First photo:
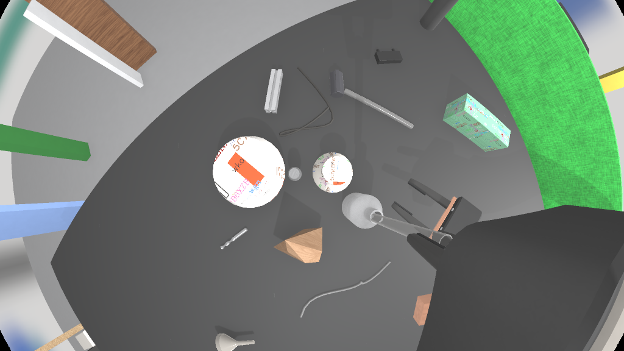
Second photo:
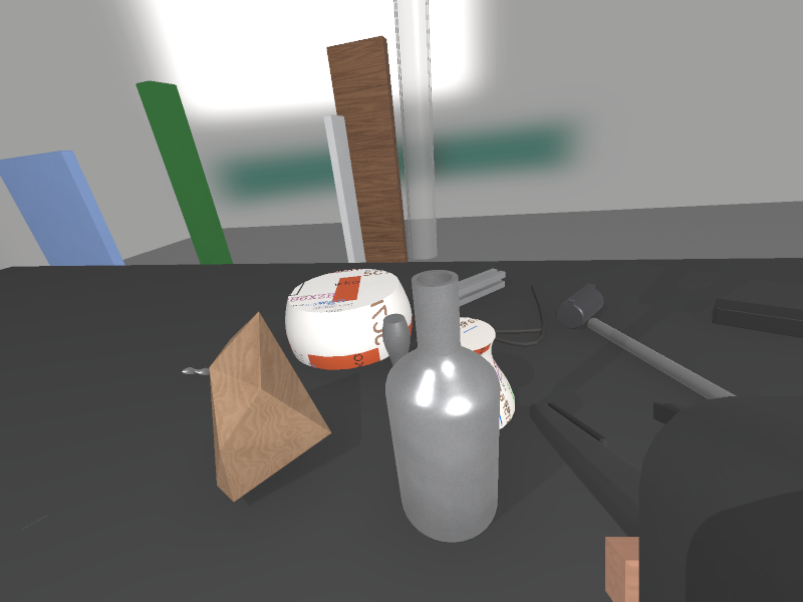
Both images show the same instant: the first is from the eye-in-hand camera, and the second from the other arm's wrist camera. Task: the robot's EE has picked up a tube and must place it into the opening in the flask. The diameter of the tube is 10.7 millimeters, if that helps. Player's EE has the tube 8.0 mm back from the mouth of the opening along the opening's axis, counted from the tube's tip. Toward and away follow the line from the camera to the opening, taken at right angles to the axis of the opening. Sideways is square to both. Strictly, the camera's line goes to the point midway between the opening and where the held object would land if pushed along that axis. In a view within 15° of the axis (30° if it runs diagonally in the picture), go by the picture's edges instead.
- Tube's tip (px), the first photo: (374, 217)
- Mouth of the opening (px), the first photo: (376, 216)
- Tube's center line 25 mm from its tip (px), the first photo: (380, 220)
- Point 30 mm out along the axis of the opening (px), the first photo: (384, 220)
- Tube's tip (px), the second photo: (423, 255)
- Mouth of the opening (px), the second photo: (434, 277)
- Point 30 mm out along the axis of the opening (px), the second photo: (429, 199)
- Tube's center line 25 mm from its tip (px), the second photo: (420, 190)
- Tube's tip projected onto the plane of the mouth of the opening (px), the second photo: (425, 274)
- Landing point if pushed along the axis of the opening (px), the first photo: (372, 216)
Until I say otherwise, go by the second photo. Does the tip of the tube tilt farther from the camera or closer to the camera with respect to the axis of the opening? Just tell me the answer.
Closer
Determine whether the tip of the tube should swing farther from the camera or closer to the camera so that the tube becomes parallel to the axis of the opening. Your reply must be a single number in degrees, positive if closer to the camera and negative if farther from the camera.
-2.4
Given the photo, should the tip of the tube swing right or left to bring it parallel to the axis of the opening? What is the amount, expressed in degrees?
1.5° right
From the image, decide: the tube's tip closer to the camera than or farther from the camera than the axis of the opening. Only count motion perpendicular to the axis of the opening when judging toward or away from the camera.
Farther
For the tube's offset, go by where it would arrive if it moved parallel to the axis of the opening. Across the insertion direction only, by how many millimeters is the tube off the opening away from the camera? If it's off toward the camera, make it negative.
+4.4 mm
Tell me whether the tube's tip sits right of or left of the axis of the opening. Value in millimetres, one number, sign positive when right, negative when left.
-3.8
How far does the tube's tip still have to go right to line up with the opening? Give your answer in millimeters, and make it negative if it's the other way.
3.8
